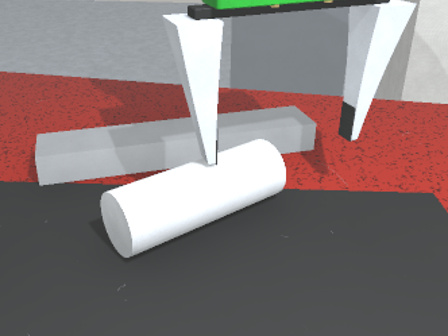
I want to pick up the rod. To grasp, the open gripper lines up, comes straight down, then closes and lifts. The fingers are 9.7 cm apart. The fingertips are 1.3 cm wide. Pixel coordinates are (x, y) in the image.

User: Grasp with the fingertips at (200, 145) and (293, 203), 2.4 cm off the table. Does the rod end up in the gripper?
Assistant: Yes
